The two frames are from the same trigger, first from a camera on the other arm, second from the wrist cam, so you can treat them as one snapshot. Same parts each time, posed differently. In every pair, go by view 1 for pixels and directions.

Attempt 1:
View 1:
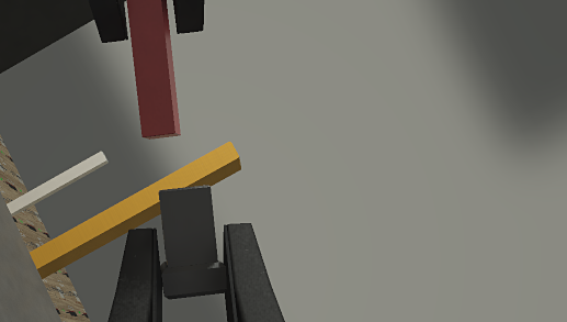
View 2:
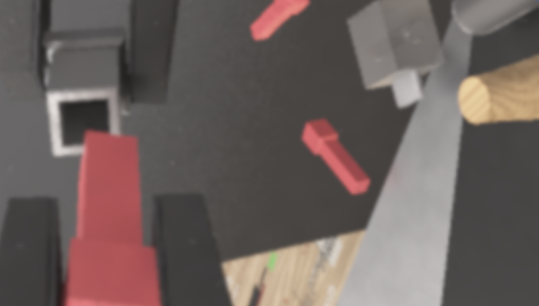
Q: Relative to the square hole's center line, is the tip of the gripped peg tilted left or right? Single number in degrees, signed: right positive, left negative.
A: 0

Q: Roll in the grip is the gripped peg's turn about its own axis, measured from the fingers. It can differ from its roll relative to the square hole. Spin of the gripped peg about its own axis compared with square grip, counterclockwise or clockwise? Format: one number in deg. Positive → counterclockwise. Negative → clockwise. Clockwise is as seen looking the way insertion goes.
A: -9

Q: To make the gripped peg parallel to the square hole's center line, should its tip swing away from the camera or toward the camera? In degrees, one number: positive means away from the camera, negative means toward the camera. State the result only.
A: 0

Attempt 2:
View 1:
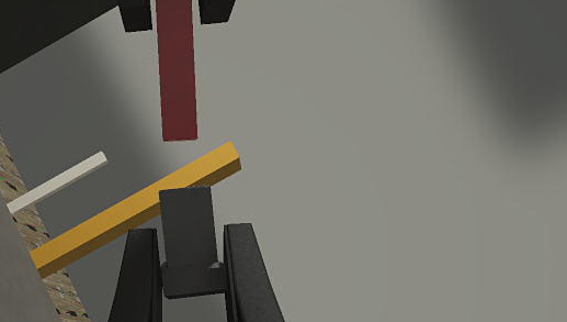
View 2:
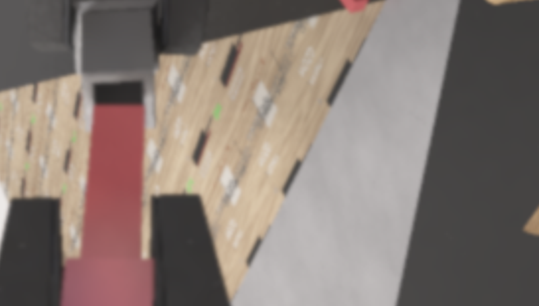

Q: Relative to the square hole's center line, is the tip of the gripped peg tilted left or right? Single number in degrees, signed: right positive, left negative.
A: -3

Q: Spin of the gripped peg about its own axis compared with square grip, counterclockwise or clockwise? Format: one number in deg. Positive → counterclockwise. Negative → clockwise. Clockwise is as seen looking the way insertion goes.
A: 0

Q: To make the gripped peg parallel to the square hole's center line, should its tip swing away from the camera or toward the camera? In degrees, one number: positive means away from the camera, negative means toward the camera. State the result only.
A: -2

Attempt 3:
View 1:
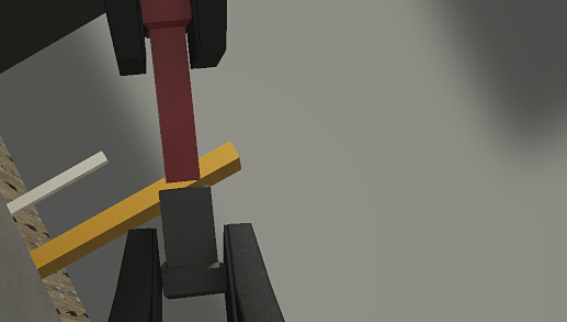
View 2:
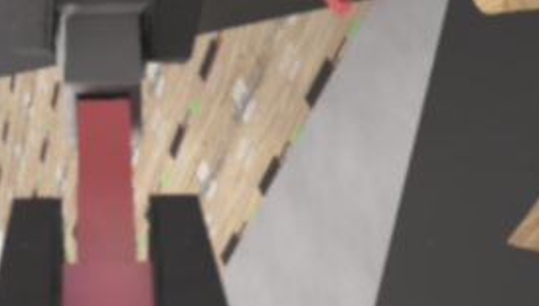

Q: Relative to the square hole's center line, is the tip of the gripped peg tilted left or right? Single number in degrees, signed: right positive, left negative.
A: 0

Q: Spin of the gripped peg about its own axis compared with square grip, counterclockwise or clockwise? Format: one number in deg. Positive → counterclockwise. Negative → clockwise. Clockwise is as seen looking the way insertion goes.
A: 0

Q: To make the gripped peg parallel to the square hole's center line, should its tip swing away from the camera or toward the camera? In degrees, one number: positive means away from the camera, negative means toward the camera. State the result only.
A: 0
